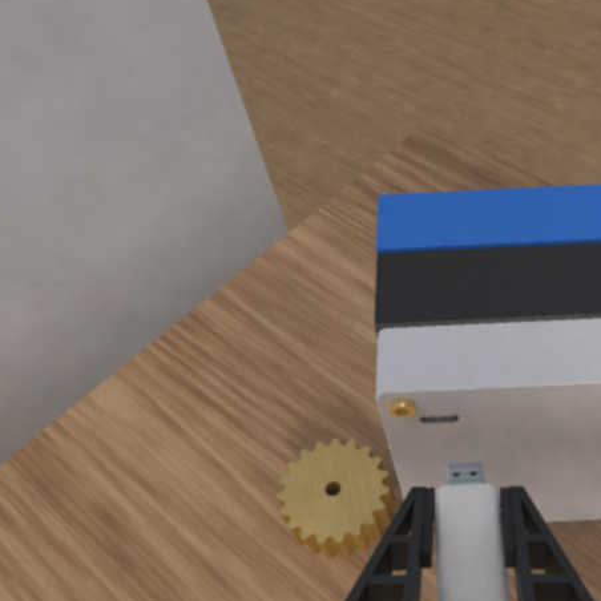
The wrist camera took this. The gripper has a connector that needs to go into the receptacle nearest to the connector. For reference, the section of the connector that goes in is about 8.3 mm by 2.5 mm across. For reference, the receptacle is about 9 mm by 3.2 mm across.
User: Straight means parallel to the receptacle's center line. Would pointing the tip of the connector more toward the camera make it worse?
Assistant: No
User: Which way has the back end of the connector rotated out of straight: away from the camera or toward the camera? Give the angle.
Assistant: Toward the camera, 13°
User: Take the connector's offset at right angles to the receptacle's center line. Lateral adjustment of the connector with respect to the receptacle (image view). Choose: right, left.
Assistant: Left
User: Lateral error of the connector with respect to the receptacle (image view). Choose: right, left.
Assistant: Right
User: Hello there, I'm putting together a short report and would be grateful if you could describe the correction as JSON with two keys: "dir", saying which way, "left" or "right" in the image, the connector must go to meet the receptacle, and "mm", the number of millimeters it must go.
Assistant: {"dir": "left", "mm": 5}
